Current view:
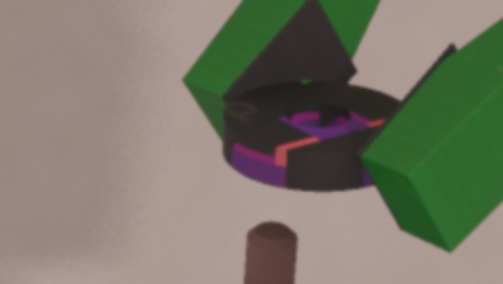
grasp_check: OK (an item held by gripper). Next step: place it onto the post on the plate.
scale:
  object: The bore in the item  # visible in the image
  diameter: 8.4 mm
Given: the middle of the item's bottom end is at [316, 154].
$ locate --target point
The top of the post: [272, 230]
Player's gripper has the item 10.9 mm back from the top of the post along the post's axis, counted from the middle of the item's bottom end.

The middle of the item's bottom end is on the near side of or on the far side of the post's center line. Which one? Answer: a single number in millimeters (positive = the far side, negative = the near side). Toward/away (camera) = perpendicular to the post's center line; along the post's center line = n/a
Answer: +1.5
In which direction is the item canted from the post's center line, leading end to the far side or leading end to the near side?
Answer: Near side
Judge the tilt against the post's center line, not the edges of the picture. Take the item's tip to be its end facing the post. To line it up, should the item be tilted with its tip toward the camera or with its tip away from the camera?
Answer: Tilt it 5° with its tip away from the camera.
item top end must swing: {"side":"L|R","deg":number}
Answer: {"side":"R","deg":3}
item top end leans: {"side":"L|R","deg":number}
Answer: {"side":"L","deg":3}
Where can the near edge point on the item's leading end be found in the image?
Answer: [314, 193]
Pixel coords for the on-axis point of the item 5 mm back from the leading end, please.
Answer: [317, 118]
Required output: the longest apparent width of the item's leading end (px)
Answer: 189
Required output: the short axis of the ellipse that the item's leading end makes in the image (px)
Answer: 74
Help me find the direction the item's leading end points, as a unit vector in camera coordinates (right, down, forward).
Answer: [0.00, 0.91, 0.41]
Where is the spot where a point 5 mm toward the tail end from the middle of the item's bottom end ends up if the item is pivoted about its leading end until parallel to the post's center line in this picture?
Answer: [319, 119]
